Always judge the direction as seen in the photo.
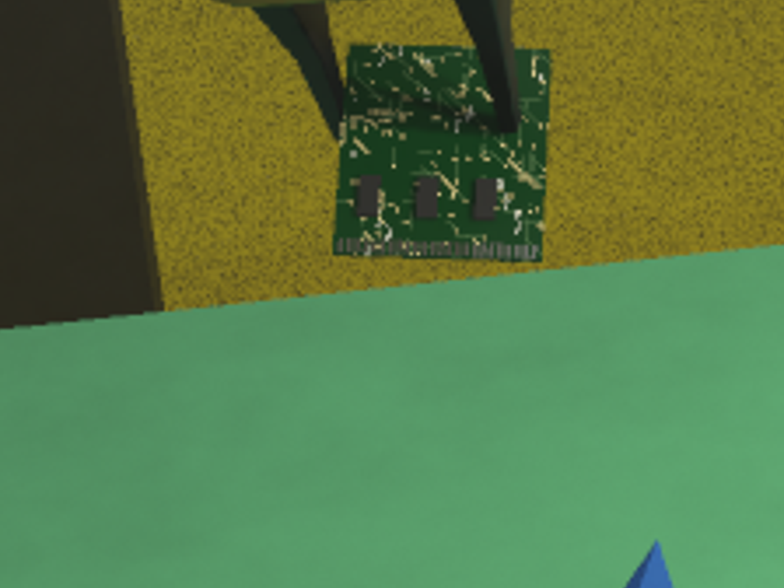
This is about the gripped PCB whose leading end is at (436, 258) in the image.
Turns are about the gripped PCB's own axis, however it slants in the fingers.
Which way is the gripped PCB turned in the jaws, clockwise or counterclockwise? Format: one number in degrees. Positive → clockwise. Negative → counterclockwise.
15
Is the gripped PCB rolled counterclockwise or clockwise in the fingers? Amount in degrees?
clockwise, 15°
